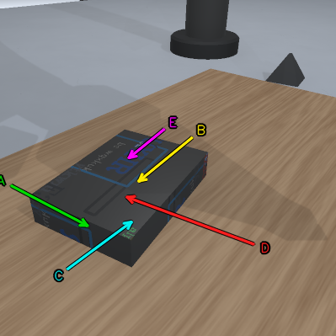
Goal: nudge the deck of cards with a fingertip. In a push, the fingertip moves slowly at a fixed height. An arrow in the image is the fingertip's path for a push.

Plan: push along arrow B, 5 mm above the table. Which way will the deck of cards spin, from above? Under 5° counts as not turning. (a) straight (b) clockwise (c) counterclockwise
a
